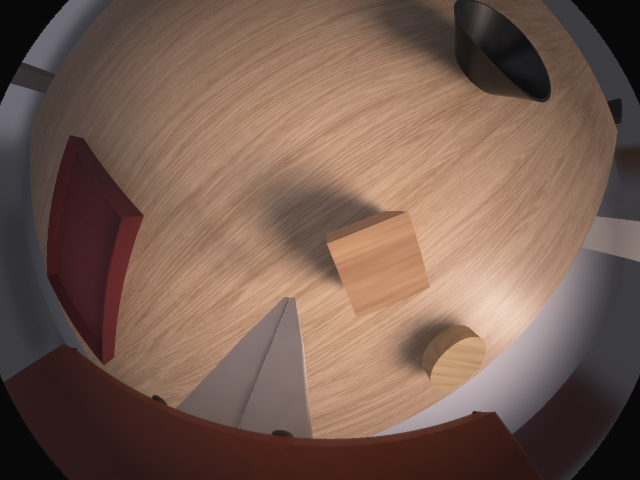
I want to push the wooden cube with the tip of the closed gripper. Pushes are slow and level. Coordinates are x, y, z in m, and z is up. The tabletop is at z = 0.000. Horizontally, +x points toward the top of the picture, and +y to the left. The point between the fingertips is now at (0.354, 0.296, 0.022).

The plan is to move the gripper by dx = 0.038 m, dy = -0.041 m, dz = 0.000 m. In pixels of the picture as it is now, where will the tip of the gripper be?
(345, 250)

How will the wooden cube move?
It slides, and turns clockwise by about 20° (seen from above).

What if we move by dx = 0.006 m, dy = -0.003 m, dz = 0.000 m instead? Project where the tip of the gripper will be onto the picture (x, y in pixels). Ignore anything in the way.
(292, 292)
